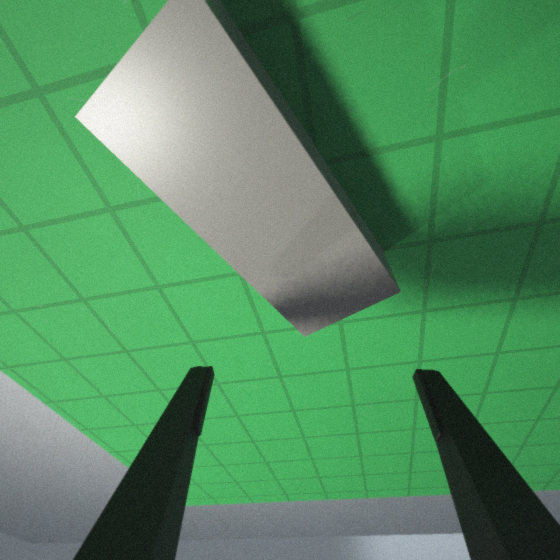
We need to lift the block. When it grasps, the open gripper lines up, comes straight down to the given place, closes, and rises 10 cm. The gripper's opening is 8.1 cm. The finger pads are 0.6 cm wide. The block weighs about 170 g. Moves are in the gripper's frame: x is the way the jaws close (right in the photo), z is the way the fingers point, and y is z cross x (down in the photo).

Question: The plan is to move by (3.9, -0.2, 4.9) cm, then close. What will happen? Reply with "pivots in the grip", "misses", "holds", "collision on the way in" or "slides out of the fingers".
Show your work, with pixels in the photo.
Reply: Open fingertips: (304, 288) and (460, 289)
Their height above the table: 0.8 cm
Way in: a finger hits the block at (305, 323).
Answer: collision on the way in

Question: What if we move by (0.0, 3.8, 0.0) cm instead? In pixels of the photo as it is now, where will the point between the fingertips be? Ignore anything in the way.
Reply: (308, 418)

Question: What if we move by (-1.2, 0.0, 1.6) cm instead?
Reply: (283, 341)

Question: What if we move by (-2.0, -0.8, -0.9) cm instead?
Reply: (260, 379)

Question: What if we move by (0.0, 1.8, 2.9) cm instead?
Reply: (307, 344)
